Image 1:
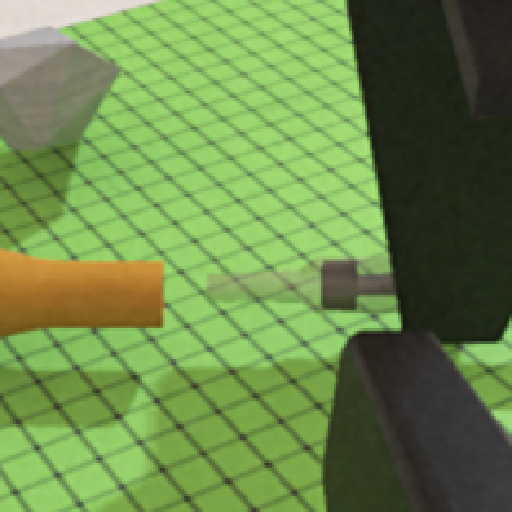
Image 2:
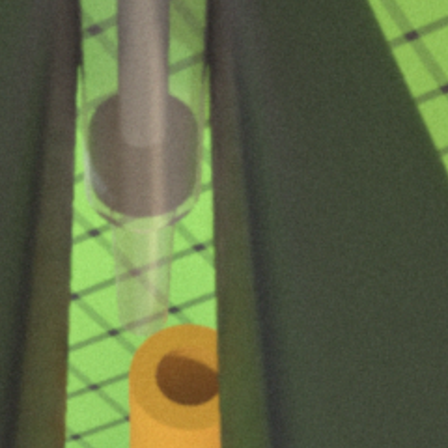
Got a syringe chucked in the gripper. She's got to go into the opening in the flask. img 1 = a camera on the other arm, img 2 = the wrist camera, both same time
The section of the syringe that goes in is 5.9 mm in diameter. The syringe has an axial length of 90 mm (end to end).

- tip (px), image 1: x=206, y=287
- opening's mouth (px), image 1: x=163, y=295
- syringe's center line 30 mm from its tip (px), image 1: x=371, y=284
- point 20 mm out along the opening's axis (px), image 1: x=274, y=295
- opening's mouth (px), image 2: x=189, y=375
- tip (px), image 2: x=143, y=315
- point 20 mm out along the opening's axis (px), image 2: x=194, y=249
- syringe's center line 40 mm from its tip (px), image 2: x=143, y=17
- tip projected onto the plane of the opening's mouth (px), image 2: x=142, y=360
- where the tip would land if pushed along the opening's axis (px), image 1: x=164, y=287
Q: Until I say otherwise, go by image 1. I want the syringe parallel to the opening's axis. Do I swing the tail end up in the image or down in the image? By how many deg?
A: down, 1°
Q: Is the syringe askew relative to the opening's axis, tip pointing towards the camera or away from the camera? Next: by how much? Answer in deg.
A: away, 1°
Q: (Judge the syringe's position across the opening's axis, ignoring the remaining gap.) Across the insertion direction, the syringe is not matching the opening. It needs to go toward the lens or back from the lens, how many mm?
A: Toward the lens, 4.8 mm.
